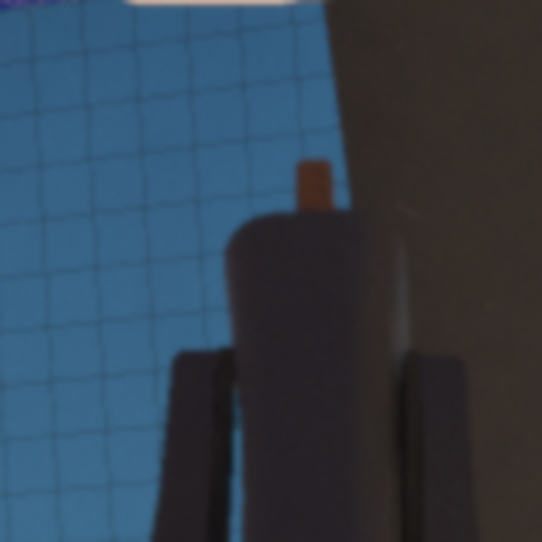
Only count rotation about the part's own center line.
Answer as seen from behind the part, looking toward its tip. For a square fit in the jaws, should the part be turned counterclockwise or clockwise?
Clockwise

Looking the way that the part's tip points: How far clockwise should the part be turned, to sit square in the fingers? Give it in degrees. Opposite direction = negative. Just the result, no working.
4

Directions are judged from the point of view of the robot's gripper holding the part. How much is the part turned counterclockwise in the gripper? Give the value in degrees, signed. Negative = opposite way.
4
